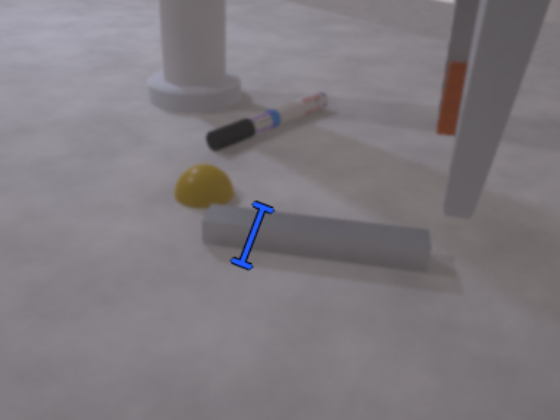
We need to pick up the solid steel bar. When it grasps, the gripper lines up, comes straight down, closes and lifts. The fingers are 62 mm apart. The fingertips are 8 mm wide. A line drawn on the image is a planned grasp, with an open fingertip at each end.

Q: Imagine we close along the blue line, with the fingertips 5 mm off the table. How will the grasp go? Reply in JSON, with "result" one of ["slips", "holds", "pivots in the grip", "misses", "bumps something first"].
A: {"result": "holds"}
